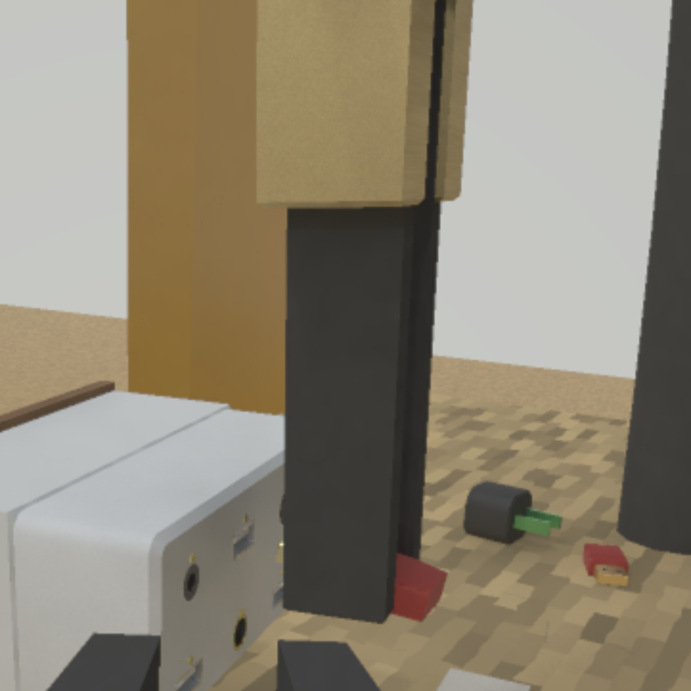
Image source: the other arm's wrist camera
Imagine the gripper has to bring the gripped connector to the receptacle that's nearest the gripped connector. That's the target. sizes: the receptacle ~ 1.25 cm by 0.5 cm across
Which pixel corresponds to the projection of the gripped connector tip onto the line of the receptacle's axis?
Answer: [281, 546]
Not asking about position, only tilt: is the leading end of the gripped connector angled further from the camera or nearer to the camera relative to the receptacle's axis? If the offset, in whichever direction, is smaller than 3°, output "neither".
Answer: neither
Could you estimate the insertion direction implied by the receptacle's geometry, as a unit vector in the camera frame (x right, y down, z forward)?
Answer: [-0.91, -0.17, 0.38]
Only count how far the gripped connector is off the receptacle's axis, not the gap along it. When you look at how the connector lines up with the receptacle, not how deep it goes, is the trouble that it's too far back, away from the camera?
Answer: Yes
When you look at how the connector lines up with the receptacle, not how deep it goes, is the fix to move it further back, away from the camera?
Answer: No
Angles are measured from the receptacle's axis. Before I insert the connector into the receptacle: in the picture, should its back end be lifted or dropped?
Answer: Lifted
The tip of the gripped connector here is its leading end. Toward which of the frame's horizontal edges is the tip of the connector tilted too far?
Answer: Toward the top edge
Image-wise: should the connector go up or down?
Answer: Down
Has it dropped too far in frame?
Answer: No
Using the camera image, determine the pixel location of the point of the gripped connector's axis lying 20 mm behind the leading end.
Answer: [368, 573]
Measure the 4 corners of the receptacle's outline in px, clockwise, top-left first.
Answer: [233, 538], [254, 522], [253, 542], [232, 559]
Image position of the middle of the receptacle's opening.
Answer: [243, 540]
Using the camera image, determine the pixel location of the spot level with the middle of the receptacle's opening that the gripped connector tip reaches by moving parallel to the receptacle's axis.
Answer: [250, 538]
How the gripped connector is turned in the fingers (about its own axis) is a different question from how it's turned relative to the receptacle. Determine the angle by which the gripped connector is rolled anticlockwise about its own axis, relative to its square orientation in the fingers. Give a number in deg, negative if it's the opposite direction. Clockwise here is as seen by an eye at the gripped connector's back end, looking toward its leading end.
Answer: 0.5
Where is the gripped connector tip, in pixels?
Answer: [287, 544]
